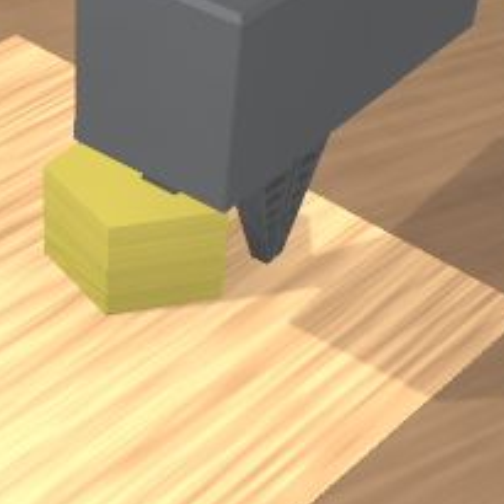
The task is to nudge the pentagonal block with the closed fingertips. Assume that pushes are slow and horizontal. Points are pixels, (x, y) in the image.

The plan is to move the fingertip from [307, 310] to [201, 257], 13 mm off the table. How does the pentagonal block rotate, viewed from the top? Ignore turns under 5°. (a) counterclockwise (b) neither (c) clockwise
b

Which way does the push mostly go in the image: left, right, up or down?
left
